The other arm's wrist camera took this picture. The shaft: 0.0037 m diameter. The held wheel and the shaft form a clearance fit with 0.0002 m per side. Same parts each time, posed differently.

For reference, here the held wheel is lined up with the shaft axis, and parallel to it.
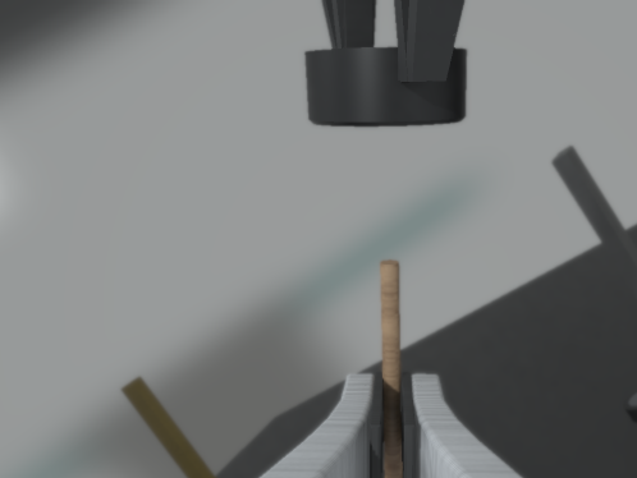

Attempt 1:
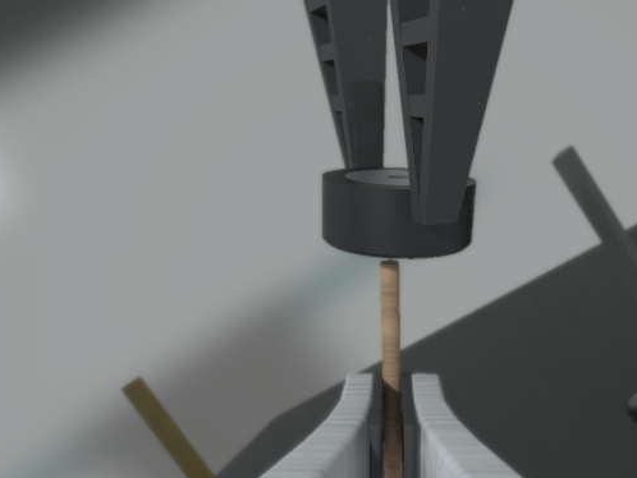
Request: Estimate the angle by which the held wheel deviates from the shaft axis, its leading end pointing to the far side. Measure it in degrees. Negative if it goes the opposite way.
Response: 0

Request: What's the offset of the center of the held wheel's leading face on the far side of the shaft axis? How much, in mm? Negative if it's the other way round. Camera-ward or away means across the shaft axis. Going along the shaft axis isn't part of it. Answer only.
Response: -1.3

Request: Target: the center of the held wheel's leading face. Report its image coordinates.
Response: [396, 240]

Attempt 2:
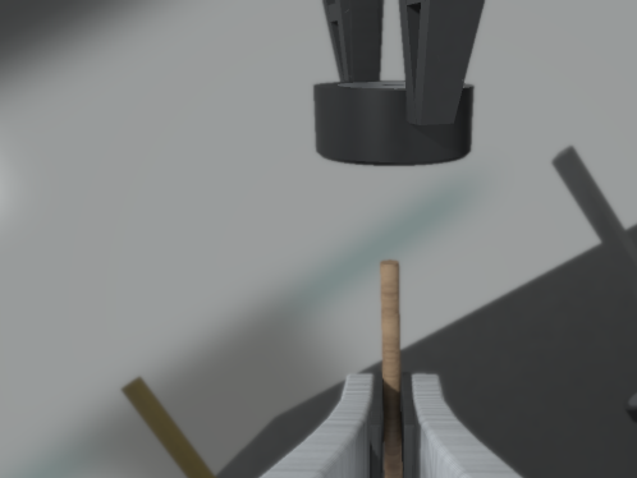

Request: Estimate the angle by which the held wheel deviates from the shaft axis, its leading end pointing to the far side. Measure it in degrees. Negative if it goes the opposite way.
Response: 3

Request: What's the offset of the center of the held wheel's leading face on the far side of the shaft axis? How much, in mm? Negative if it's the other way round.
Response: -0.1

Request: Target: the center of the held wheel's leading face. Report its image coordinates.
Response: [393, 153]
